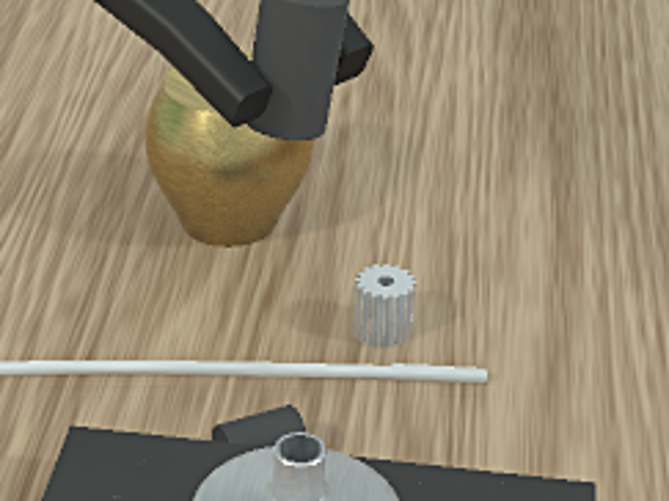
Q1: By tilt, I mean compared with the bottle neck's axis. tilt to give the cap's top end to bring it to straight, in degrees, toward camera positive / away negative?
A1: +7.4°

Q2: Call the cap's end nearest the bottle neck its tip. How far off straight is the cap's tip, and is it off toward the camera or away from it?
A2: 7.4°, toward the camera

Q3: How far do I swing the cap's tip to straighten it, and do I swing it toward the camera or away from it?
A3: 7.4°, away from the camera

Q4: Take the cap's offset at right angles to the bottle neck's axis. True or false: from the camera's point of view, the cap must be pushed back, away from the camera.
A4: False

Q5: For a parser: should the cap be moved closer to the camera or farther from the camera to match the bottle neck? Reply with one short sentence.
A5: It should be moved closer to the camera.

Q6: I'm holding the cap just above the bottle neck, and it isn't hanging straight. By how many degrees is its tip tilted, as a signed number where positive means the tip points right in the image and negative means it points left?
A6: -7.2°

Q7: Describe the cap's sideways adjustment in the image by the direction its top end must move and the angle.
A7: Left, 7.2°

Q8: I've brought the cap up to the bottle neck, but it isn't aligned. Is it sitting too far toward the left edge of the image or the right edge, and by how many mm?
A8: The left edge, 7.0 mm

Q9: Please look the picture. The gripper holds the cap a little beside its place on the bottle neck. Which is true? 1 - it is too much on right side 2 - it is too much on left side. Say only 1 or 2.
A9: 2

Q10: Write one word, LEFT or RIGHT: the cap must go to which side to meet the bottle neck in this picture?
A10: RIGHT
